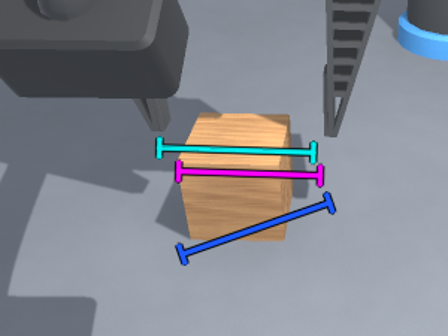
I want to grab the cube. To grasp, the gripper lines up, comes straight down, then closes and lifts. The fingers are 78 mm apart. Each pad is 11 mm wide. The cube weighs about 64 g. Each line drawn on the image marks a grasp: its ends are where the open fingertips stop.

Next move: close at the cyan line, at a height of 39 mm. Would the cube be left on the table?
No
